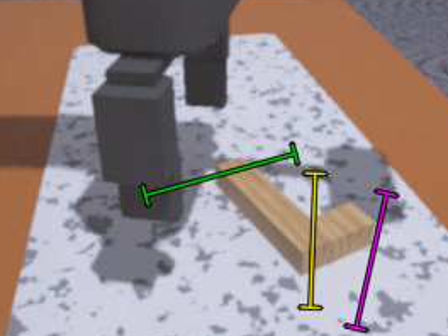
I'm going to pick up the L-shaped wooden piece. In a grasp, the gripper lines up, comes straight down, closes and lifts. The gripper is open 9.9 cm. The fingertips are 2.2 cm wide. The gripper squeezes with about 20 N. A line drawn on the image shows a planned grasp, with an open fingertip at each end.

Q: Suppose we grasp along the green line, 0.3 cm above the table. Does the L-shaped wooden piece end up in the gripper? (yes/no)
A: yes
